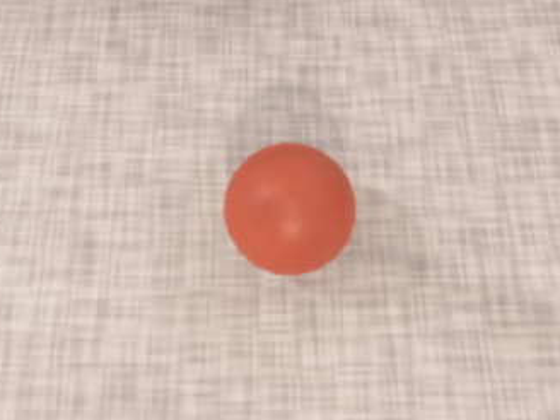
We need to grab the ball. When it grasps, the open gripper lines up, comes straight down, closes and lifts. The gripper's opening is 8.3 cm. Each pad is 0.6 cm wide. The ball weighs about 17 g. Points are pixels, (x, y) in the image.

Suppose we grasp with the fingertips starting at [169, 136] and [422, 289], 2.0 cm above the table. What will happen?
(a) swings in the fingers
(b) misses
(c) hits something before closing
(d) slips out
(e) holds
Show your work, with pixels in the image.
Way in: clear.
The fingers overlap it by 1.7 cm from their tips.
Width at the pads: 3.7 cm
Once gripped, the pads press on it about 10° from head-on.
Weight: about 17 g
Center of mass: [289, 208], 0.1 cm horizontally from the middle of where it's gripped
The pads can hold that.
Answer: e
